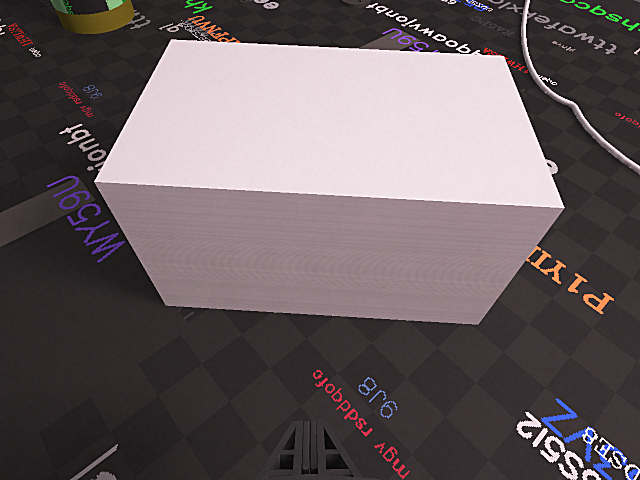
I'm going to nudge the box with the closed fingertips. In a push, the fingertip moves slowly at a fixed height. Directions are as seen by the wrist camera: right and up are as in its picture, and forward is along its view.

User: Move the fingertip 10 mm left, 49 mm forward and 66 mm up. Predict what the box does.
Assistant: It slides, and turns clockwise by about 10° (seen from above).

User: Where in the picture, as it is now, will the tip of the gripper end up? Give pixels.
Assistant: [286, 204]

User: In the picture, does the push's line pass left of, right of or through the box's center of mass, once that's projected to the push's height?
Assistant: Left of it
